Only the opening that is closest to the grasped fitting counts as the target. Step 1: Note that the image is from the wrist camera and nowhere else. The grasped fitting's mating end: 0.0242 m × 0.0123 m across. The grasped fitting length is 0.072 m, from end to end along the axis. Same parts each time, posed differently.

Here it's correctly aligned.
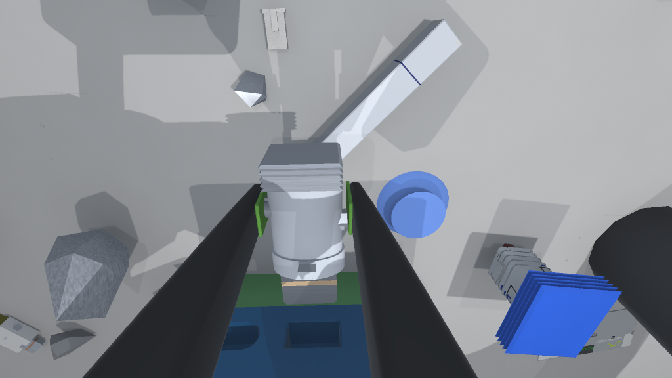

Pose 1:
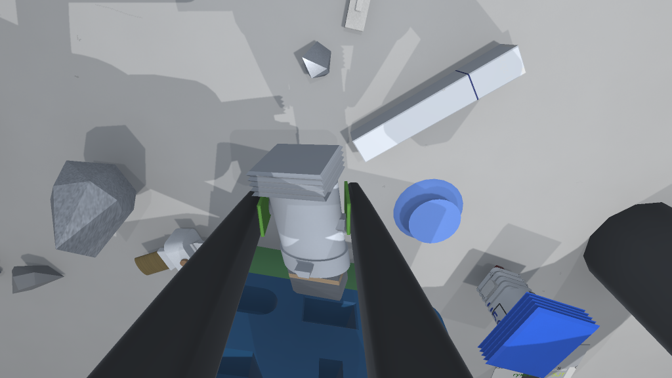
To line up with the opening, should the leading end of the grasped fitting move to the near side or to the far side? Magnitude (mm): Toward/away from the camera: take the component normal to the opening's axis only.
Far side, 2.7 mm
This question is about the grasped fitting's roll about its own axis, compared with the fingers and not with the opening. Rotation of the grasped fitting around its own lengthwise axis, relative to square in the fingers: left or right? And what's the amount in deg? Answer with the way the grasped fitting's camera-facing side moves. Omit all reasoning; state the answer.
Left, 18°
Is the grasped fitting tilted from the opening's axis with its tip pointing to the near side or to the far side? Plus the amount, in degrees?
Far side, 10°
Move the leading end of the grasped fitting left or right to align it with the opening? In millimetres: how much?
Right, 7.9 mm
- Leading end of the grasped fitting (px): [321, 287]
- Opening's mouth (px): [330, 311]

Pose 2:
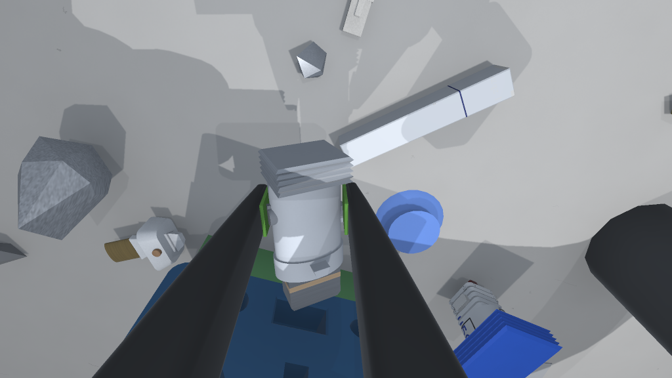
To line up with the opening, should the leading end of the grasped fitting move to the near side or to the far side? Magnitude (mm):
Far side, 3.7 mm
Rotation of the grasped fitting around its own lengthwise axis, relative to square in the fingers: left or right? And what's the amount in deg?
Right, 24°
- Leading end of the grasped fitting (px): [312, 294]
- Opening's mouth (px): [301, 315]

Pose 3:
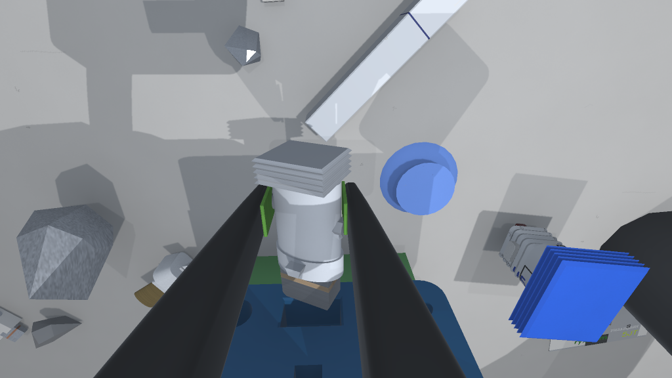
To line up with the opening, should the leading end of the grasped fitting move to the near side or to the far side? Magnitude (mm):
Near side, 6.0 mm
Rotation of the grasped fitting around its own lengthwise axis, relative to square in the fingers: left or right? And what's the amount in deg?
Left, 26°
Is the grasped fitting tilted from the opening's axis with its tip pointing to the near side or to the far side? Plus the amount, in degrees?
0°
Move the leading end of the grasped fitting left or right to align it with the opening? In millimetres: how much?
Left, 0.6 mm
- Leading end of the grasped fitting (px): [311, 294]
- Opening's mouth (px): [311, 310]

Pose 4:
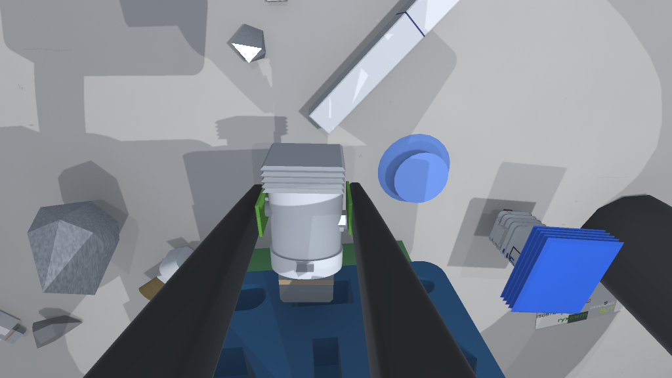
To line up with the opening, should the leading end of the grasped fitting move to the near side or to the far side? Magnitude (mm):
Far side, 3.1 mm
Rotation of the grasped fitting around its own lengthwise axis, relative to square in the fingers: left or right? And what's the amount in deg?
0°
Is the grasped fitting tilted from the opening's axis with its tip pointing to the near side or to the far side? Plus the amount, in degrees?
Far side, 2°
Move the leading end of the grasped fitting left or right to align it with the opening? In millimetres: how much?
Right, 7.4 mm
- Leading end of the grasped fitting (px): [307, 293]
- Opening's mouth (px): [322, 291]

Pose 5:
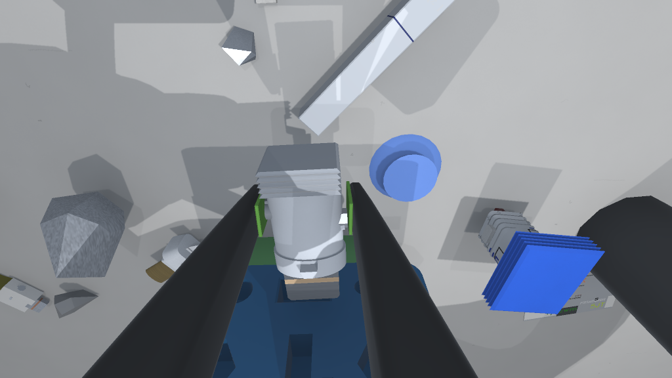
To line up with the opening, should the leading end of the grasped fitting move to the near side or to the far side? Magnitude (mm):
Far side, 11.0 mm
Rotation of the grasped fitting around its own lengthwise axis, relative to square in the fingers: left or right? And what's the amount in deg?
0°
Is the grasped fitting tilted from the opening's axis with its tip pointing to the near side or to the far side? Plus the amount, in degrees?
Near side, 1°
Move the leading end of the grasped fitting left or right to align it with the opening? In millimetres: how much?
Left, 5.1 mm
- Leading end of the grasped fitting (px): [314, 289]
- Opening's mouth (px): [304, 288]

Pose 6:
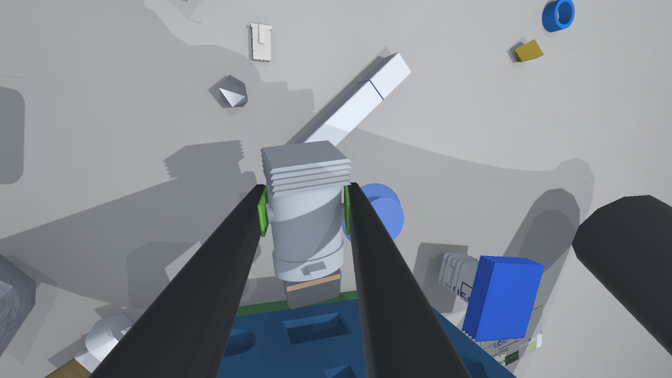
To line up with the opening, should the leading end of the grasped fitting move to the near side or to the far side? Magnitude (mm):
Near side, 5.7 mm
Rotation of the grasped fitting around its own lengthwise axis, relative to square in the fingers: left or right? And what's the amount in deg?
Right, 18°
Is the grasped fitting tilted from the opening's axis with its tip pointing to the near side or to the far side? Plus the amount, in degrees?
Far side, 16°
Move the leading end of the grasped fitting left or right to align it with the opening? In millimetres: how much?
Right, 3.1 mm
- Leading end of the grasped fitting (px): [311, 294]
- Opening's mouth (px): [316, 327]

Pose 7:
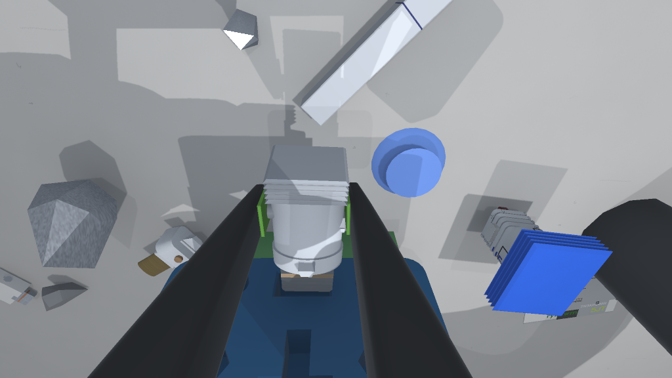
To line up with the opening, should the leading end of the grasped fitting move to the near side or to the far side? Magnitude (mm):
Far side, 1.7 mm
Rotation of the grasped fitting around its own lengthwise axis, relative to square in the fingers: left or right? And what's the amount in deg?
0°
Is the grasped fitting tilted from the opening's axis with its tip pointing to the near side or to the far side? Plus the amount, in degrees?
Far side, 6°
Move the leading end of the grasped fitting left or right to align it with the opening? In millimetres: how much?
Left, 2.4 mm
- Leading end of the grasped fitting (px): [307, 281]
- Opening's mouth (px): [303, 282]
